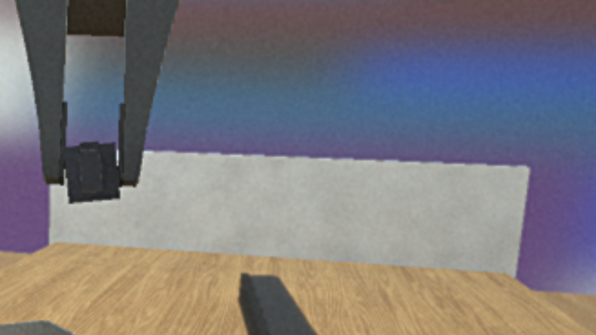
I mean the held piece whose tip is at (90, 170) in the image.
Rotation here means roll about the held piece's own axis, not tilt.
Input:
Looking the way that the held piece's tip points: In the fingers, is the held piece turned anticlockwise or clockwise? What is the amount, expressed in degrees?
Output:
Clockwise, 7°

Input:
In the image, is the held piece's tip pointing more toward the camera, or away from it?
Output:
Toward

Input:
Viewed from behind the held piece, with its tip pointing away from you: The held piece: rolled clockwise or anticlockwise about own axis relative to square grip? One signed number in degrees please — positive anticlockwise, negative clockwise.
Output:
-7
